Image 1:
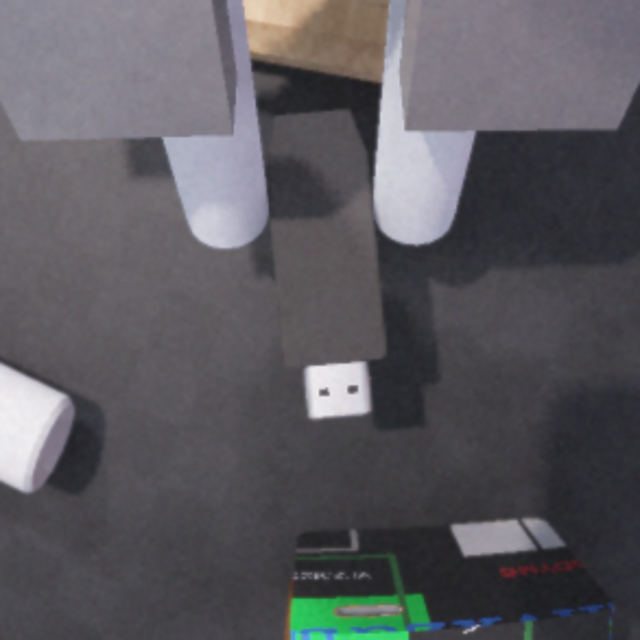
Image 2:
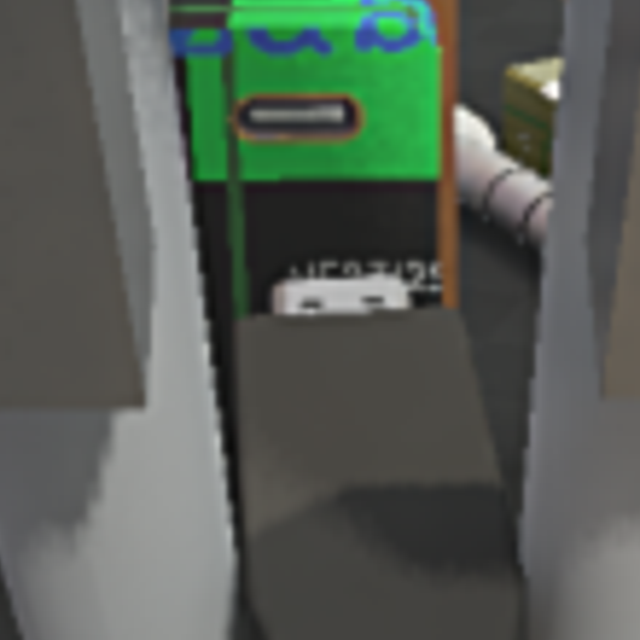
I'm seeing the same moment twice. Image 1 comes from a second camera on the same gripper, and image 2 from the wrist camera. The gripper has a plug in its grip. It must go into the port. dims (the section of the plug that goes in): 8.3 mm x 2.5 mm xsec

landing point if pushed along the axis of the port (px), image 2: x=341, y=141

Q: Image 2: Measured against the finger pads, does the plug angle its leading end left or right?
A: left

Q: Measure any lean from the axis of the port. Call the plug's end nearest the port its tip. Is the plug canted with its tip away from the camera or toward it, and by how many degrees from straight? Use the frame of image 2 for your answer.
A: Tip toward the camera, 4°
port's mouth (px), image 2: x=297, y=118
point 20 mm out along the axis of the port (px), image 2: x=290, y=222
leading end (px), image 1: x=340, y=415

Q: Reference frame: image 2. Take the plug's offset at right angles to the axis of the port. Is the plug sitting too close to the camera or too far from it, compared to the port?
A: Too far
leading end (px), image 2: x=339, y=295
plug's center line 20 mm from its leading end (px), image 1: x=326, y=261
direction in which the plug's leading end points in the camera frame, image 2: [-0.09, -0.54, 0.83]
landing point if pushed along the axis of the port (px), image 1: x=344, y=606

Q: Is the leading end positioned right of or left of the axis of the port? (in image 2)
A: right
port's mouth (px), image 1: x=368, y=611

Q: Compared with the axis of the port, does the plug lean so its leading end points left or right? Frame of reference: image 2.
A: left

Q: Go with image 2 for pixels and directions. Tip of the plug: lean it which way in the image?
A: Right
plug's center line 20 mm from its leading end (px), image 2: x=365, y=476
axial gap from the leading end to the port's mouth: 27 mm

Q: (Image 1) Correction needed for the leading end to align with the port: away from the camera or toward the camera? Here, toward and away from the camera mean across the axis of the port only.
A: toward

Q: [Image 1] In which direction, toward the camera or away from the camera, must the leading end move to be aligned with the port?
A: toward

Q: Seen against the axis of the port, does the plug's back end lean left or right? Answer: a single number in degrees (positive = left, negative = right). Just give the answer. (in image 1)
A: +4

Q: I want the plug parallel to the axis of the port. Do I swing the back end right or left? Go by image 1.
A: right
